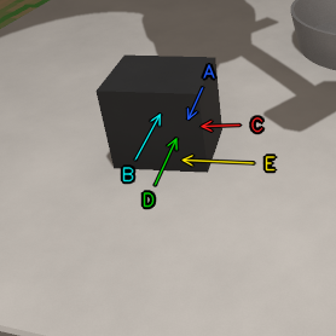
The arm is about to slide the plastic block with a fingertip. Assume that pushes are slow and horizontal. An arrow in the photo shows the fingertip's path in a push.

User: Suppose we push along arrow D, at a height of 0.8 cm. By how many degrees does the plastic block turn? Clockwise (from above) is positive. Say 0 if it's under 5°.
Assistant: -23
